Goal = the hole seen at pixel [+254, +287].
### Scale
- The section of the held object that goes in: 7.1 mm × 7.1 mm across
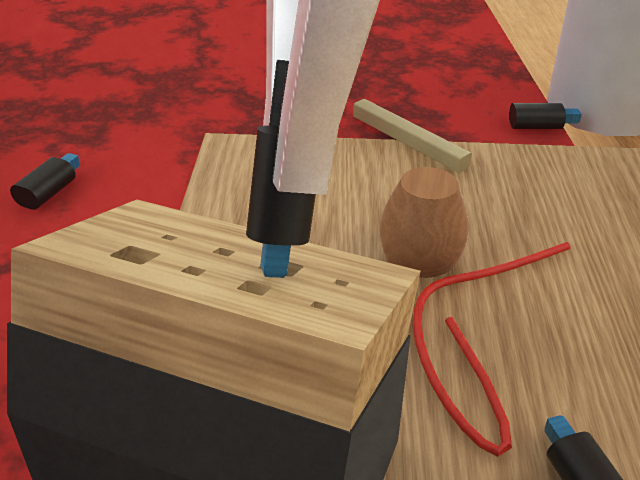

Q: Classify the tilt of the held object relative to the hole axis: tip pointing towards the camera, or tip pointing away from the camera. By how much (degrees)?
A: 0°

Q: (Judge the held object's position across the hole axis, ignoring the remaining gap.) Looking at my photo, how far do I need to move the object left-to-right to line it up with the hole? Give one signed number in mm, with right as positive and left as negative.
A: -4.7 mm

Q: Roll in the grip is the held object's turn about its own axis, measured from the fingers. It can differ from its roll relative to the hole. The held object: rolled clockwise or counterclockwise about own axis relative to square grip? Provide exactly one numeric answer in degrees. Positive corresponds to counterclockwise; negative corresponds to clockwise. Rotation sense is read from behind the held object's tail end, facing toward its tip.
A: 0

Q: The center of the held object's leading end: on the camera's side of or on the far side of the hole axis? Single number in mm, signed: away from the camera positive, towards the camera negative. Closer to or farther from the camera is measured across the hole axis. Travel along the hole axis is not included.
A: 8.1

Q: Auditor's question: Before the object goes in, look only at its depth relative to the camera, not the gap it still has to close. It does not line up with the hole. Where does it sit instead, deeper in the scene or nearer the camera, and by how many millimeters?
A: Deeper in the scene, 8.1 mm

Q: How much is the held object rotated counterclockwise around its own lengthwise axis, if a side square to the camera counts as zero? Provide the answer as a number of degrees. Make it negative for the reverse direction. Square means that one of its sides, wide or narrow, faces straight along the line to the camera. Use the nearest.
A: 12

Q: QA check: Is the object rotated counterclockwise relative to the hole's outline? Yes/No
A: Yes

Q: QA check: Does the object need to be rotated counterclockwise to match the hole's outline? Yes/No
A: No

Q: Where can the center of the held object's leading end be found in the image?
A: (273, 273)

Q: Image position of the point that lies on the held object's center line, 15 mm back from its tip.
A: (279, 225)

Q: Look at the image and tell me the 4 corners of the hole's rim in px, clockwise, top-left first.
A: (235, 288), (247, 279), (273, 286), (261, 296)

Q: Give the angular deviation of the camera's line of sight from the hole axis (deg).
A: 67

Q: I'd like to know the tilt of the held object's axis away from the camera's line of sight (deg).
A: 68

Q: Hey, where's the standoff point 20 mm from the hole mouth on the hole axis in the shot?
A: (262, 221)

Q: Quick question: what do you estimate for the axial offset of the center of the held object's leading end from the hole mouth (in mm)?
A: 1.6

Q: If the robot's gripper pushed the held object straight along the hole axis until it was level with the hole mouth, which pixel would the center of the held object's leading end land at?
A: (272, 278)

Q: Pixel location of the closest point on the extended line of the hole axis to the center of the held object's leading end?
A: (255, 282)
